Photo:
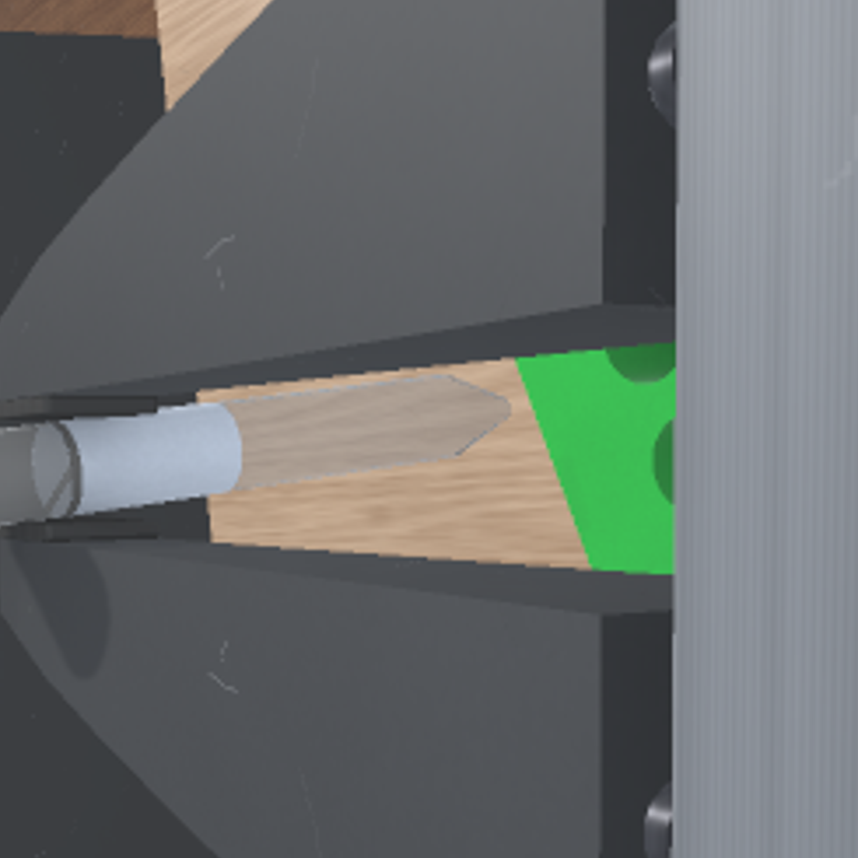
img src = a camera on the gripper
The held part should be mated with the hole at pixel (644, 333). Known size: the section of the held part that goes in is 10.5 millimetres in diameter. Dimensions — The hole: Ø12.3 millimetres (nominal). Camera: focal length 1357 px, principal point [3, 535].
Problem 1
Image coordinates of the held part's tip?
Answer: [504, 408]
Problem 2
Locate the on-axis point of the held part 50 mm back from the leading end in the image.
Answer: [159, 455]
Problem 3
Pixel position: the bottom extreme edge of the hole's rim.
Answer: [646, 383]
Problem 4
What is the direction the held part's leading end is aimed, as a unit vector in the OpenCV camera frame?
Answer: [0.92, -0.14, 0.36]
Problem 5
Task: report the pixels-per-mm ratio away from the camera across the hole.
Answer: 6.8
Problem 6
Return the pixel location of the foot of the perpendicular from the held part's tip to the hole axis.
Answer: [569, 339]
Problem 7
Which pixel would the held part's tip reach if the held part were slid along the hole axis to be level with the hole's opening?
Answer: [576, 401]
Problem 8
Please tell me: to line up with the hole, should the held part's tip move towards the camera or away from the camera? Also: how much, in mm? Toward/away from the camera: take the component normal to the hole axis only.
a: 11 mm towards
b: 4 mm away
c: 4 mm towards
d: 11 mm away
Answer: a
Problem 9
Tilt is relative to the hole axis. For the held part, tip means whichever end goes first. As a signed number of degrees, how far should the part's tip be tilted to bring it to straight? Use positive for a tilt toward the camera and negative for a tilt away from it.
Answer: -2°
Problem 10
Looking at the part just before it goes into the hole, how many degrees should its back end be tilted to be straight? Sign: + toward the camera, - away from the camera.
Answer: +2°
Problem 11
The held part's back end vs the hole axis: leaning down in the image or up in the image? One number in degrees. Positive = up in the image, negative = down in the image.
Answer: -2
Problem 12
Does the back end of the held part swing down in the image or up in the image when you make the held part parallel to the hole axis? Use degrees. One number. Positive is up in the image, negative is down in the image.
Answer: 2
